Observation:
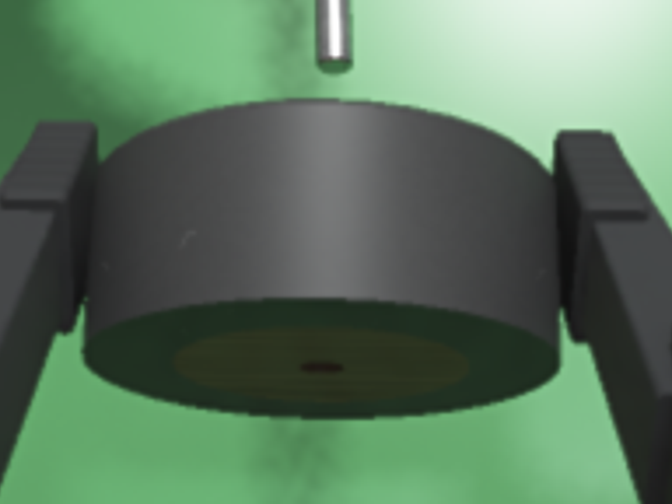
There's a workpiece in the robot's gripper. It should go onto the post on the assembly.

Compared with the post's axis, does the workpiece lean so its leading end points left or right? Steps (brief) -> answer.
Leading end at (324, 190)
10 mm back along its center line: (322, 295)
If it were straight, that would be at (327, 294)
The difference has a component of 4.2 px left
At about 11.22 px/mm, that's 4.2 / 11.22 = 0.4 mm
Its rear end leans asin(0.4 / 10) = 2° that way, so its leading end points right
Answer: right

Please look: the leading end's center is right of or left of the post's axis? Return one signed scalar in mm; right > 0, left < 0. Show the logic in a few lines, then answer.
Leading end at (324, 190), post at (334, 67)
Gap along the axis ≈ 12.4 mm
Pushed straight on, it lands at (322, 68)
Its miss has a component of 12.9 px left
Scale that way ≈ 10.61 px/mm
Offset = 12.9 / 10.61 = 1.2 mm
Answer: -1.2
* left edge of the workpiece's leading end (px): (97, 187)
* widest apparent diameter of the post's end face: 38 px
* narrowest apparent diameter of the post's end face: 17 px
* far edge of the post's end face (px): (335, 76)
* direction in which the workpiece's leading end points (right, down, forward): [0.02, -0.94, 0.34]
